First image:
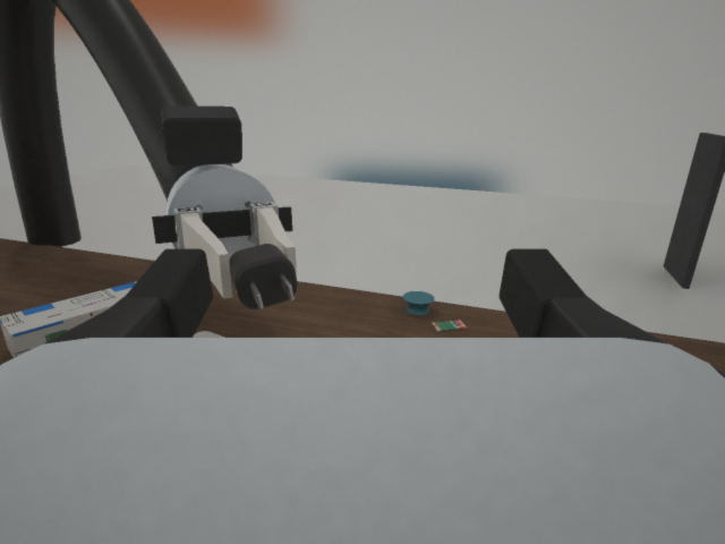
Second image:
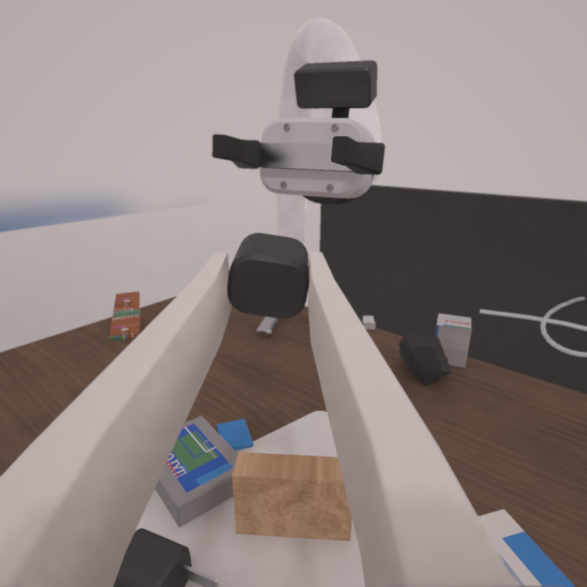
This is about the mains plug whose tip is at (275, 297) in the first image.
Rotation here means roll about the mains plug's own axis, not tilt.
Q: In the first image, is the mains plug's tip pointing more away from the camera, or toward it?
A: Toward

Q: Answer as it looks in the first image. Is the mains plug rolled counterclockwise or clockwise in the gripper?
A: Counterclockwise
